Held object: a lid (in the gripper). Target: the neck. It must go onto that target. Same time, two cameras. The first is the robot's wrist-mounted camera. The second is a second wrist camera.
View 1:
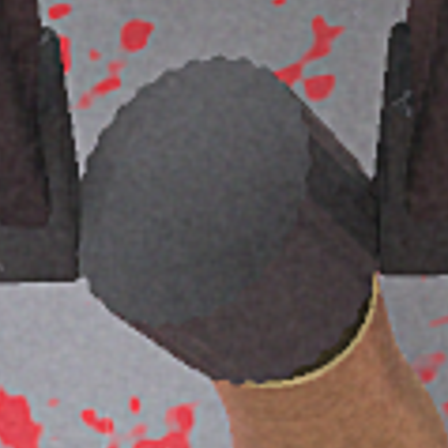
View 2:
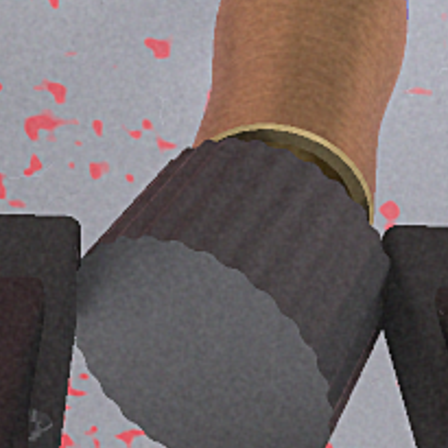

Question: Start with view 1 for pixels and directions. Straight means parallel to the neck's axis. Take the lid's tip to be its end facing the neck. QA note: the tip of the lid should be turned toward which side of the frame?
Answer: Left

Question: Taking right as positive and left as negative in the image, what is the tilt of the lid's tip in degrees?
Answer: 17°

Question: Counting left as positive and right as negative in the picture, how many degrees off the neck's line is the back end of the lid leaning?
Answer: 17°
